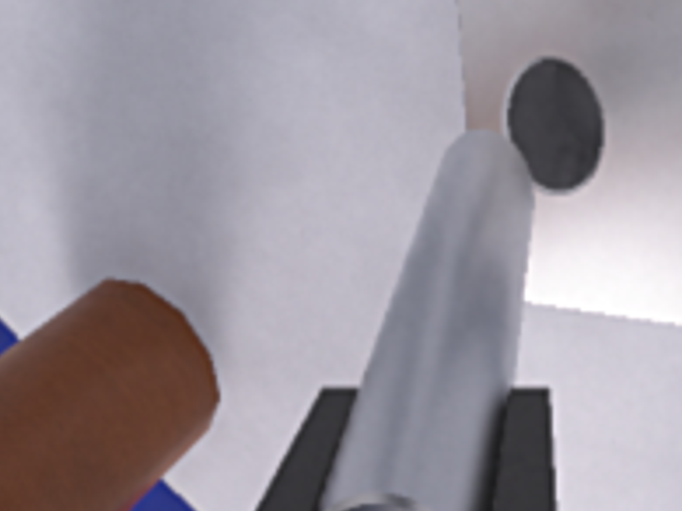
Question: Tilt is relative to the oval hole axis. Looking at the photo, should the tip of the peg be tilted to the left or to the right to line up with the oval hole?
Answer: To the right.
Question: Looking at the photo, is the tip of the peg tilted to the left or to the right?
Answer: To the left.
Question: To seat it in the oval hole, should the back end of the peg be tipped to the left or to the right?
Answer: left
